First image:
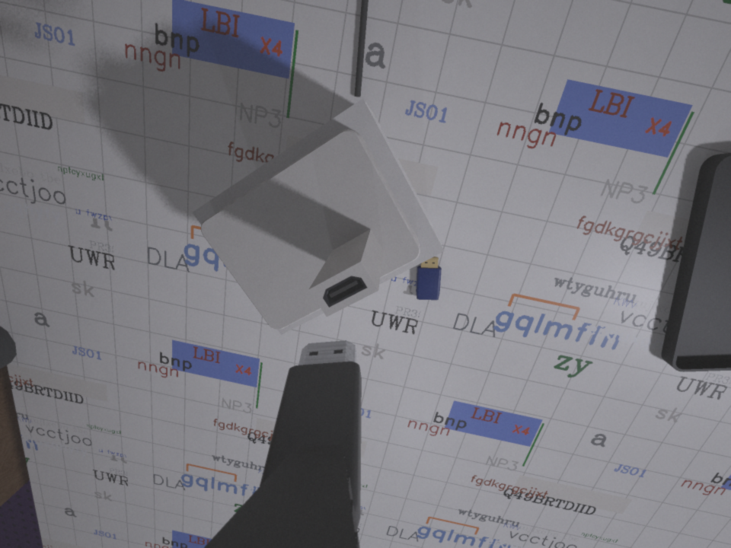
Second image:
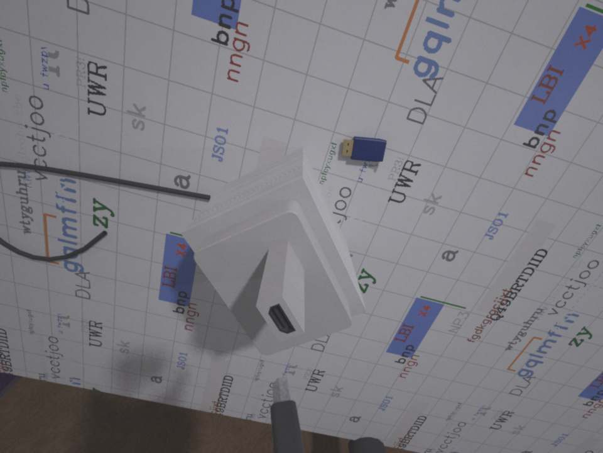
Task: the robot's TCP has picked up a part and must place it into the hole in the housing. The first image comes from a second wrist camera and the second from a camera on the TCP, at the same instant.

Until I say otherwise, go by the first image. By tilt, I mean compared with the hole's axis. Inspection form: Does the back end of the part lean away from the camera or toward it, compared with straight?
The back end leans 8° away from the camera.
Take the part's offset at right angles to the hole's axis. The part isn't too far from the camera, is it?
Yes, it is.
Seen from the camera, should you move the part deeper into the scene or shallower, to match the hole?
Shallower
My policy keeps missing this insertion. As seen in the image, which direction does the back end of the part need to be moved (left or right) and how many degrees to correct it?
Left, 8 degrees
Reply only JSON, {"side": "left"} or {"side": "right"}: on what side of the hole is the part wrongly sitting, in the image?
{"side": "right"}
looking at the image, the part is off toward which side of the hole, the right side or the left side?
the right side
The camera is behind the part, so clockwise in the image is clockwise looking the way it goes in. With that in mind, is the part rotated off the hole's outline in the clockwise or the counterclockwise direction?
It's rotated off in the clockwise direction.
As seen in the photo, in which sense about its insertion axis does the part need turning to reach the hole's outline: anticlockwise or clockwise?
anticlockwise
